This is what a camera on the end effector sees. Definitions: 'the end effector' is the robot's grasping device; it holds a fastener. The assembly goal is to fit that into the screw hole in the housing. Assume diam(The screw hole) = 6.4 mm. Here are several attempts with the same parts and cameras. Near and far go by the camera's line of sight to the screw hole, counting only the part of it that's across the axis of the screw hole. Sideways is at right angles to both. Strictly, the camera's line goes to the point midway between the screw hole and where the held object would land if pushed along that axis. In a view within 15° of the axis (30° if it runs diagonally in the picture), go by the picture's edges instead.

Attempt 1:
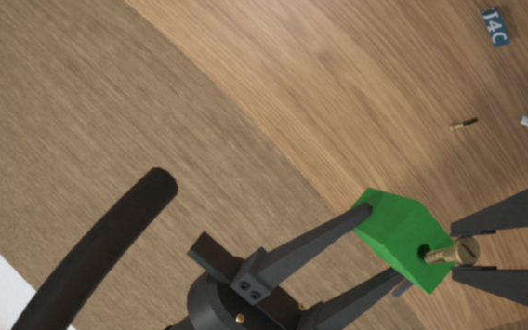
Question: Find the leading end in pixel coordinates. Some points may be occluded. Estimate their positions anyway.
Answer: (430, 258)

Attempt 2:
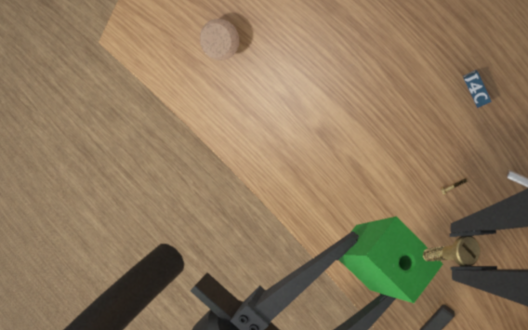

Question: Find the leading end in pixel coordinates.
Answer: (428, 254)

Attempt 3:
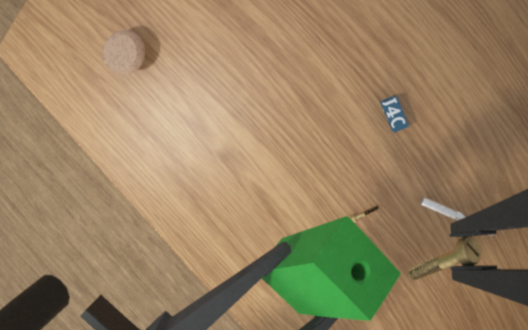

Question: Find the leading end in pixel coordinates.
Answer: (413, 274)

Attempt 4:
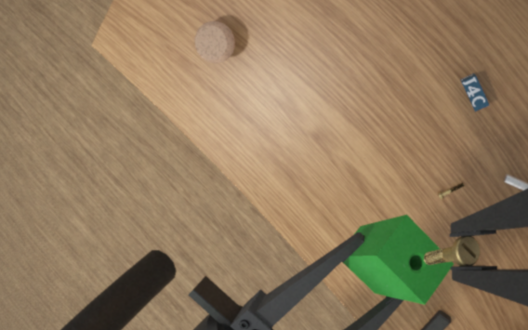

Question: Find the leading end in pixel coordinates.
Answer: (429, 258)

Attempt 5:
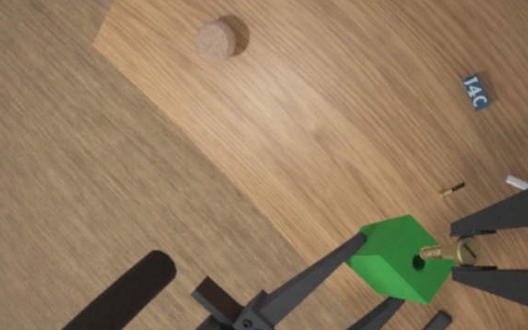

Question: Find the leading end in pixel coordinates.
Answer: (424, 252)

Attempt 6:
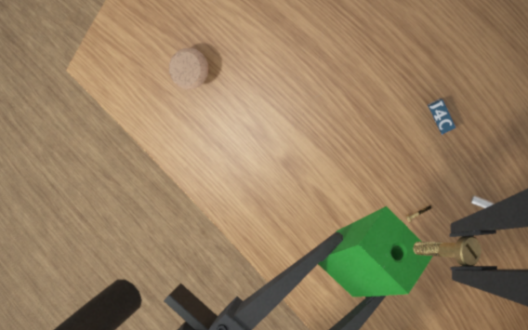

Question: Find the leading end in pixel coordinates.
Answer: (418, 248)

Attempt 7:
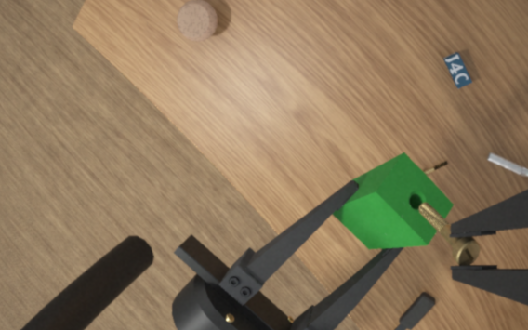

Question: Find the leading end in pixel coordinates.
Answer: (424, 207)

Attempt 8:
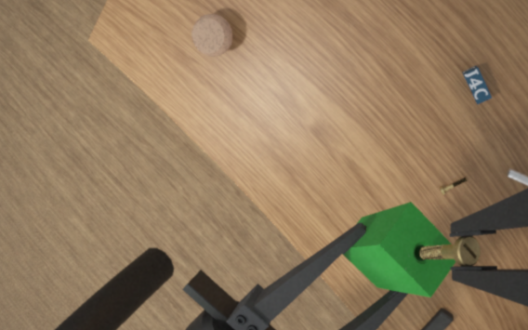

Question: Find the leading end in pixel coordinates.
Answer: (424, 252)
